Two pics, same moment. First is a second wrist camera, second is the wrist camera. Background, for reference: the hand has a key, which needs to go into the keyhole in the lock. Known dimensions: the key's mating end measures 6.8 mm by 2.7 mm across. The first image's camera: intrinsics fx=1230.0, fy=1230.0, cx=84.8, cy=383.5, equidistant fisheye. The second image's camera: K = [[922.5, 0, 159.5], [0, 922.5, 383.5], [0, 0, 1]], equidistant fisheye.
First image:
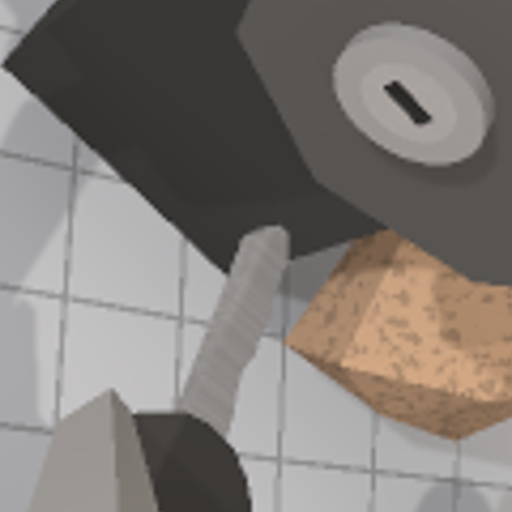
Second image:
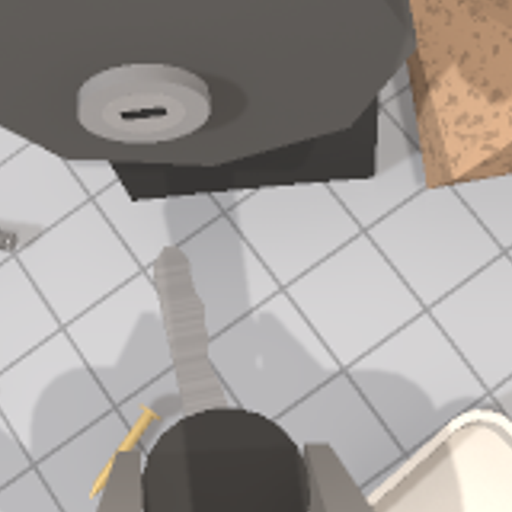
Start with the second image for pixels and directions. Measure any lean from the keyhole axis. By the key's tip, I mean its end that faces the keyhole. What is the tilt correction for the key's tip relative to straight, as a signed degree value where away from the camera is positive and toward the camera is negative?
-3°
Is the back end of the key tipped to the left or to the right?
right
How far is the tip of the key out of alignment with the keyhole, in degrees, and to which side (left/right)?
10 degrees, left
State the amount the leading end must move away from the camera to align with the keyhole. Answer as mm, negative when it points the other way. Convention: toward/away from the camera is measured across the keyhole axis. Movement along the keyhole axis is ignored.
-15.1
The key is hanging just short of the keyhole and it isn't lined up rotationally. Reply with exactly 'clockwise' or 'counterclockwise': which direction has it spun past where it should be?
clockwise
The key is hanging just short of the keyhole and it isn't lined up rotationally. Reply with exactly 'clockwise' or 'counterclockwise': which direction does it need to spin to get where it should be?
counterclockwise
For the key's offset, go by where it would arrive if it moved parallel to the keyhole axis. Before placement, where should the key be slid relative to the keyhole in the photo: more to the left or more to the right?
It should be slid more to the left.
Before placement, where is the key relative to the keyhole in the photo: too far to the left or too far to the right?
It's too far to the right.
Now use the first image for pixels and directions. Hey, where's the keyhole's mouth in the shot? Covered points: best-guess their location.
(408, 103)
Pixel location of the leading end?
(275, 230)
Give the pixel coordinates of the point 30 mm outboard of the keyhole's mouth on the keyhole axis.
(302, 281)
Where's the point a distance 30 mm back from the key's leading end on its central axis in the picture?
(194, 442)
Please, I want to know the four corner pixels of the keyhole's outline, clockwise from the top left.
(382, 87), (397, 79), (434, 120), (418, 126)
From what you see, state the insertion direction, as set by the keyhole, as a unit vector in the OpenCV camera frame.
[0.52, -0.77, 0.37]
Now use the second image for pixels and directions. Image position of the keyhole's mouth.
(143, 113)
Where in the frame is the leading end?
(169, 249)
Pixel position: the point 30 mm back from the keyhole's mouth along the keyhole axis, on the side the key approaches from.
(150, 298)
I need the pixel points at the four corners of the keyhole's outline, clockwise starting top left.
(119, 112), (164, 106), (168, 115), (123, 120)
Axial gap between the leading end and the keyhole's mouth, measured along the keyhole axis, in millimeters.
17.2 mm
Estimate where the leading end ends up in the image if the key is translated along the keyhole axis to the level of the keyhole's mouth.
(165, 154)
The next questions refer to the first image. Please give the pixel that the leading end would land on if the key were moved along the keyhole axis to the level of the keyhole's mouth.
(333, 139)
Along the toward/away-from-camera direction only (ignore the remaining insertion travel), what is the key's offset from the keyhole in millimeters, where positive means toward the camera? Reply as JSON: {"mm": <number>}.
{"mm": -14.3}
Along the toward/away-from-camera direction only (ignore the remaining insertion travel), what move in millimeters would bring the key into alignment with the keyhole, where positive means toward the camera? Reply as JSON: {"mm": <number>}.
{"mm": 14.3}
